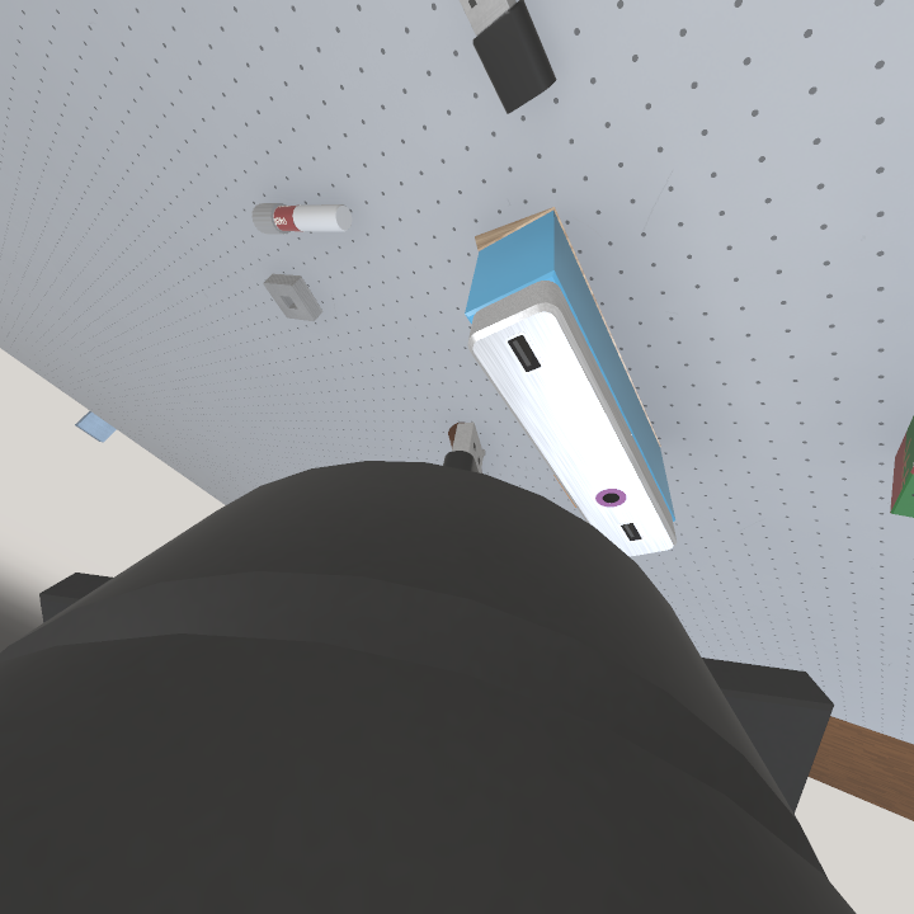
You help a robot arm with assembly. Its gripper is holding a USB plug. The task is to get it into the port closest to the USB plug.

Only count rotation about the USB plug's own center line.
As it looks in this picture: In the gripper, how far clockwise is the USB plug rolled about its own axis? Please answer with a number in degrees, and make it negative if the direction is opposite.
-16
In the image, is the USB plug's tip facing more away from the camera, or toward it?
Away
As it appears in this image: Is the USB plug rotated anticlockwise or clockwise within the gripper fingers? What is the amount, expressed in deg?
16° anticlockwise
